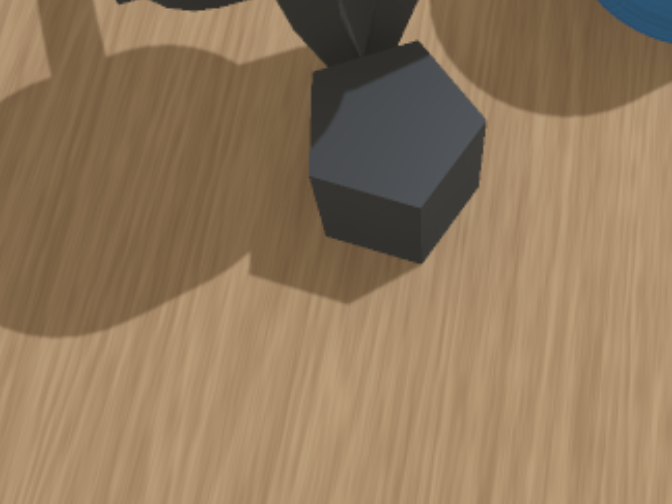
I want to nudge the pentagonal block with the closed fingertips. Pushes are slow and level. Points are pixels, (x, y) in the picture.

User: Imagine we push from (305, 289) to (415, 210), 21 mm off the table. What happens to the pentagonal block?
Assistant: It slides, and turns counterclockwise by about 35° (seen from above).
